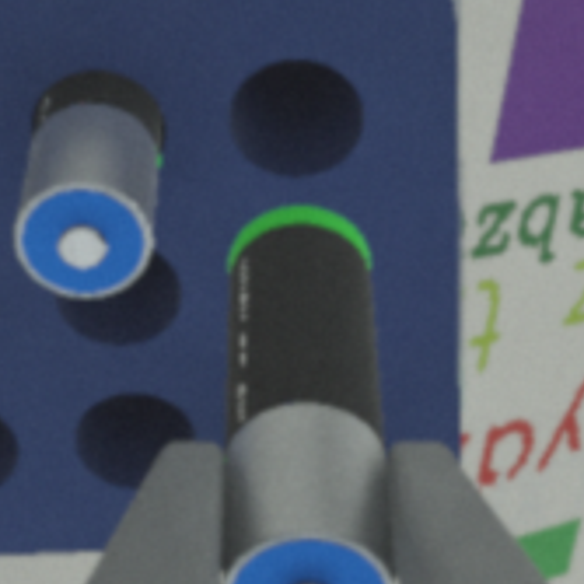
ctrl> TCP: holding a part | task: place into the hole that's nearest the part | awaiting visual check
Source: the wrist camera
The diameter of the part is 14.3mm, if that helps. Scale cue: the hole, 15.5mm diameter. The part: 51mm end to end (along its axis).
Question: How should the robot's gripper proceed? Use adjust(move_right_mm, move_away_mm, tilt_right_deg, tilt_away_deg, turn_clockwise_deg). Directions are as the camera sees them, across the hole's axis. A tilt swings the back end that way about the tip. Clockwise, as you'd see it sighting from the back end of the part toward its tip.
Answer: adjust(0.1, -0.4, 0, 0, 0)
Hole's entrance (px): (296, 119)
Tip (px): (299, 264)
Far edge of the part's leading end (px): (300, 321)
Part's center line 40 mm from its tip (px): (306, 520)
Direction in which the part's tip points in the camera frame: [0.01, -0.54, 0.84]
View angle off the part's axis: 33°
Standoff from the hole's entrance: 29.4 mm
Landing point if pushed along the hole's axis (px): (295, 122)
